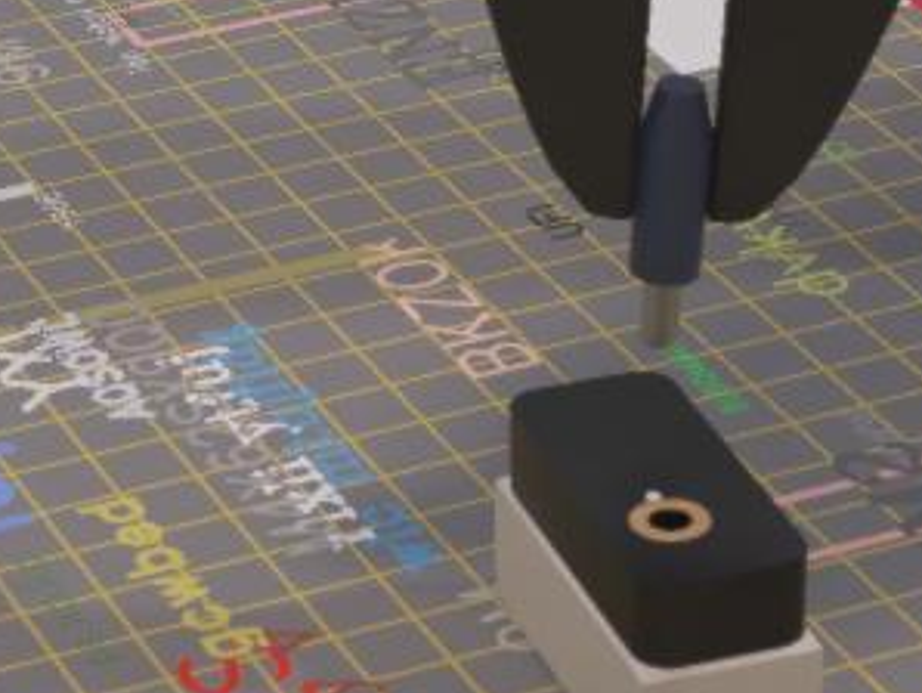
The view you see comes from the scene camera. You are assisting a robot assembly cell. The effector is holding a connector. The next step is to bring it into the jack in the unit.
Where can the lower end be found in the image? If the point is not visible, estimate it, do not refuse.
(657, 341)
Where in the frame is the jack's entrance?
(670, 520)
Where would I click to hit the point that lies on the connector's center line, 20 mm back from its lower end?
(669, 210)
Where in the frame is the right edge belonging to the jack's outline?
(692, 520)
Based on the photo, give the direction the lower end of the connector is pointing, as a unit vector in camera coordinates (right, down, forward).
[-0.04, 0.92, 0.40]
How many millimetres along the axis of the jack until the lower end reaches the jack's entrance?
10.6 mm
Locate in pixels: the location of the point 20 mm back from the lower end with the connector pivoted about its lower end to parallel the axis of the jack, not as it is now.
(658, 210)
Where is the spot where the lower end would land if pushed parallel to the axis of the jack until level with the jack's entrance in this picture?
(657, 409)
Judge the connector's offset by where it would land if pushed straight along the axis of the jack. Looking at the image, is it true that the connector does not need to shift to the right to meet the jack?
No
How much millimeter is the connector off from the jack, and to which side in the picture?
1.8 mm to the left
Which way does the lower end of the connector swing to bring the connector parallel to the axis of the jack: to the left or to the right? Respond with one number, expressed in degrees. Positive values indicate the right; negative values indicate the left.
4
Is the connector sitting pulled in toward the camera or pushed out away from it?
Pushed out away from the camera, 29.3 mm.
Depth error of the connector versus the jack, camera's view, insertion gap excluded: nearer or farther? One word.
farther
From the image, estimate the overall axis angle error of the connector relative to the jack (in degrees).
4°
